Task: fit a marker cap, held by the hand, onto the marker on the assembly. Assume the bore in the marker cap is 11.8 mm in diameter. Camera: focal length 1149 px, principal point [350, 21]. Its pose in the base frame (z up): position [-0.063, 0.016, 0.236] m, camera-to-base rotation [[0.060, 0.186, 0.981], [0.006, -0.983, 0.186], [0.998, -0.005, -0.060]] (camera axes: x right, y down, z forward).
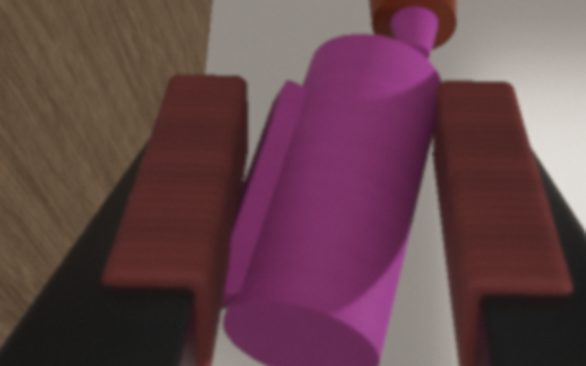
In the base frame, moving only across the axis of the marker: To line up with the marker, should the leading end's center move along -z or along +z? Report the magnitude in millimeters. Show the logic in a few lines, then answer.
Move right ≈ 4.5 mm, along [0.02, 0.02, 1.00]
Move to the far side ≈ -1.1 mm, along [0.82, -0.57, 0.00]
z: 4.5 × 1.0 + -1.1 × 0.0 = 4.5 mm
Answer: 4.5 mm +z
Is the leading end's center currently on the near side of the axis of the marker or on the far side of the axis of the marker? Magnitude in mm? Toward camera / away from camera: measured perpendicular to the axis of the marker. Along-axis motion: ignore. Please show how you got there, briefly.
Leading end at [376, 77], marker at [415, 54]
Gap along the axis ≈ 2.5 mm
Pushed straight on, it lands at [376, 62]
Its miss has a component of 6.3 px to the far side
Scale that way ≈ 5.98 px/mm
Offset = 6.3 / 5.98 = 1.1 mm
Answer: 1.1 mm to the far side
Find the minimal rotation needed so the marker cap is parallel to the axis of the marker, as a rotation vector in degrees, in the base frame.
[-11, 7, -3]
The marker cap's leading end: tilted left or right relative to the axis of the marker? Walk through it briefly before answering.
Leading end at [376, 77]
30 mm back along its center line: [309, 312]
If it were straight, that would be at [377, 309]
The difference has a component of 69.6 px left
At about 10.37 px/mm, that's 69.6 / 10.37 = 6.7 mm
Its rear end leans asin(6.7 / 30) = 13° that way, so its leading end points right
Answer: right
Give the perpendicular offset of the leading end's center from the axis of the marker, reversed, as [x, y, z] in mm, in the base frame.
[-0.8, 0.7, 4.5]
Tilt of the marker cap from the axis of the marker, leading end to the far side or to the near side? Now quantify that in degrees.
3° to the near side
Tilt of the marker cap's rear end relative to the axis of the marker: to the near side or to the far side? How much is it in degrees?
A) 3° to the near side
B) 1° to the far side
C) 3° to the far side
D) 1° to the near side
C
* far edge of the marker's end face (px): [415, 64]
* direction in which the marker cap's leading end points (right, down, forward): [0.23, -0.73, 0.64]
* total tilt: 13°
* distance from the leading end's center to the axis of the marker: 4.6 mm
